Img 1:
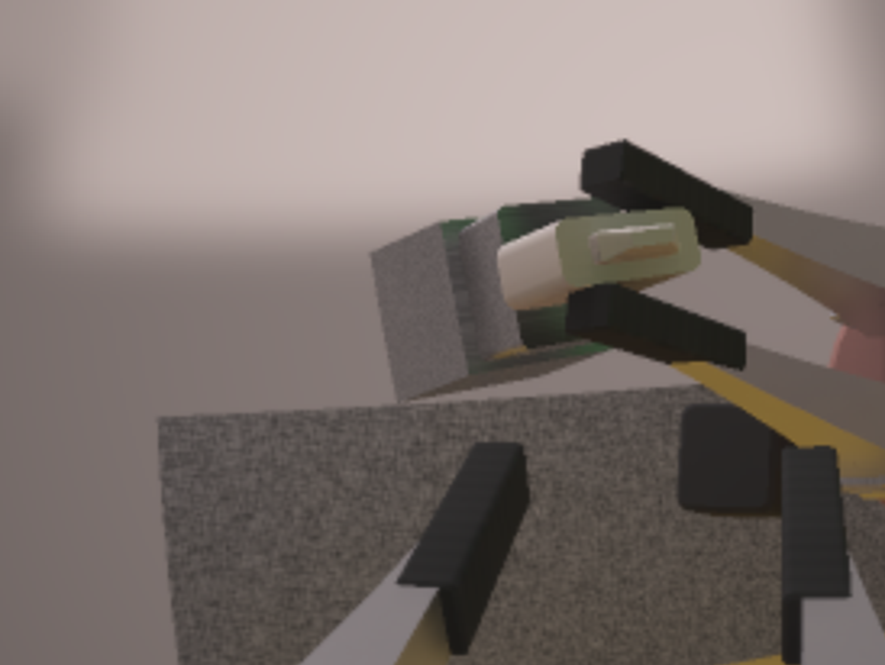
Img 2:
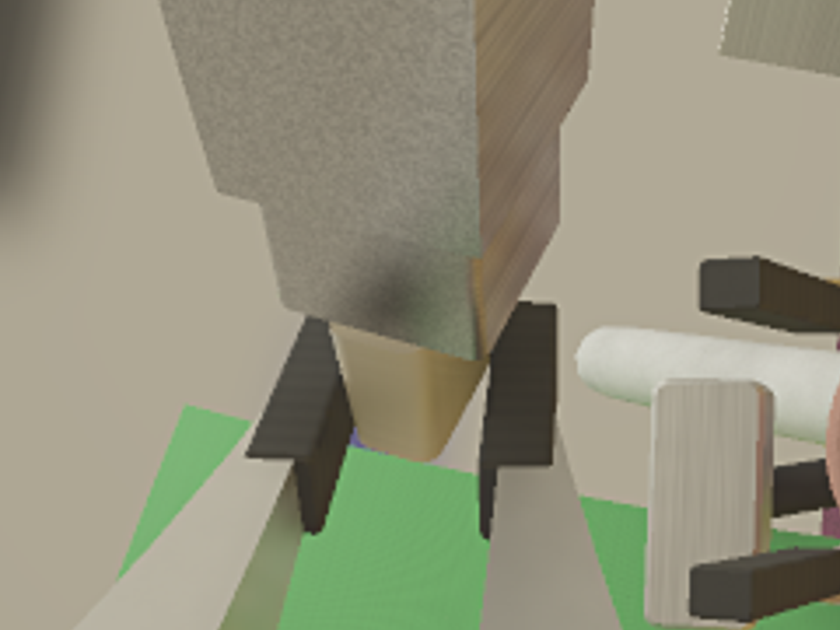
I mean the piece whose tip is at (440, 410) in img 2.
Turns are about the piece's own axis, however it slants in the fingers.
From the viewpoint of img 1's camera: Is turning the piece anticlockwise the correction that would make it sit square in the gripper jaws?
no
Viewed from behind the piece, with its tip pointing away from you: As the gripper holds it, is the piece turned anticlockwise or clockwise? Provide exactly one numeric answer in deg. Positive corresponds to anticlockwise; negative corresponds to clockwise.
-19
